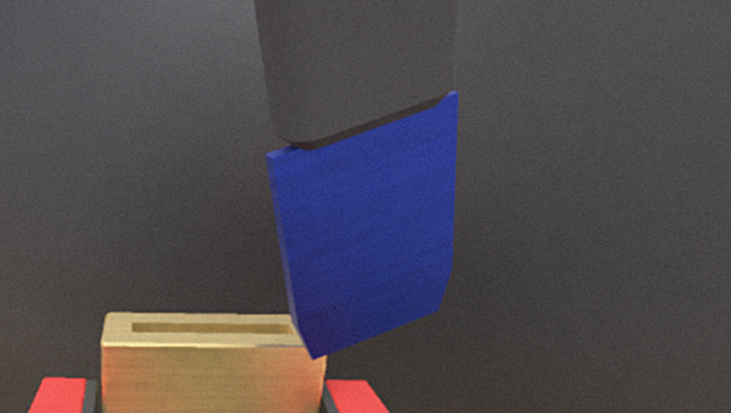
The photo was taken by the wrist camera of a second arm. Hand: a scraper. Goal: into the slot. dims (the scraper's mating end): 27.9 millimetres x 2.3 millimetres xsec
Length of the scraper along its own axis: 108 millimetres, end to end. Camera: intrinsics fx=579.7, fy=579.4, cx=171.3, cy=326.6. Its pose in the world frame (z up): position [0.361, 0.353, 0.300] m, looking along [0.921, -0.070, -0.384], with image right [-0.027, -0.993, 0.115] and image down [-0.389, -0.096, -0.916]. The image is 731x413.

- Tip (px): [374, 333]
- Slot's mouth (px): [212, 328]
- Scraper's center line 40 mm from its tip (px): [360, 96]
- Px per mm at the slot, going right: 5.2
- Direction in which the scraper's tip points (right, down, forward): [0.24, 0.79, 0.56]
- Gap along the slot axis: 4.0 mm
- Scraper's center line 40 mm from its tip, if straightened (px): [419, 79]
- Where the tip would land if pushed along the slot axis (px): [370, 354]

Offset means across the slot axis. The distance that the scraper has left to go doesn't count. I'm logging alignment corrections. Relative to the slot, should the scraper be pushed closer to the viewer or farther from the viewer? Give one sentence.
It should be pushed farther from the viewer.

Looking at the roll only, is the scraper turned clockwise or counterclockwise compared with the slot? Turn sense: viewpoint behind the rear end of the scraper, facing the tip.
Counterclockwise

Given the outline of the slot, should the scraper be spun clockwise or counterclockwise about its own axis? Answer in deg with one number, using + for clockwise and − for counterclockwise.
13

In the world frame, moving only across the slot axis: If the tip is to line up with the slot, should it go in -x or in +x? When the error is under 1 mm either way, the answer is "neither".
+x

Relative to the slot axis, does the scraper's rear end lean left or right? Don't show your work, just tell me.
Left

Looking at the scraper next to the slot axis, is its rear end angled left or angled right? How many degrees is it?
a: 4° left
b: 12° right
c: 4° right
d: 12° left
d

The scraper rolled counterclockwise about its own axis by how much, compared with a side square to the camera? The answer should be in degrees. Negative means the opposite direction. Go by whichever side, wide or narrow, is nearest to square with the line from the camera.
31

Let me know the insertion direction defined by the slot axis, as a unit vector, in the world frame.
[-0.01, -0.09, -1.00]

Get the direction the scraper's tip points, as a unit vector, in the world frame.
[0.20, -0.35, -0.91]

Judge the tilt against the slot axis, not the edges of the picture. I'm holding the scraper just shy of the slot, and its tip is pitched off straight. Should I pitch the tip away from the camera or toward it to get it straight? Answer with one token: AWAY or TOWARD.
TOWARD

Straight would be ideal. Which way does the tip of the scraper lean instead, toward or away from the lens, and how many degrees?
Away from the lens, 16°
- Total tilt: 20°
